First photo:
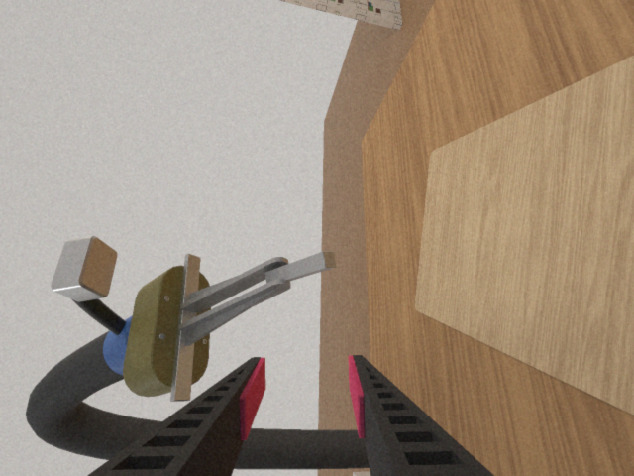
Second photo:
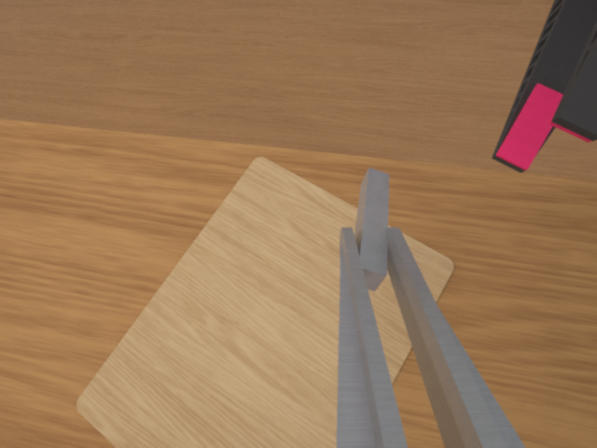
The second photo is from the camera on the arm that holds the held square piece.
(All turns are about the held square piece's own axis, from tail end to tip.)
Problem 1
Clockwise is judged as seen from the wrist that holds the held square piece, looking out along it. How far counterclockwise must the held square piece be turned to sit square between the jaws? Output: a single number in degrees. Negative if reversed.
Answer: 15
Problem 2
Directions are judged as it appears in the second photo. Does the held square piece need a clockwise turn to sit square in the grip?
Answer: no
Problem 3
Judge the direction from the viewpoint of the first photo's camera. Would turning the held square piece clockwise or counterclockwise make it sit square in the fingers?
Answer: clockwise
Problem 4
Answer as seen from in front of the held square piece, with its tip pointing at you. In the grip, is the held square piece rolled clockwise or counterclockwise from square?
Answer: counterclockwise
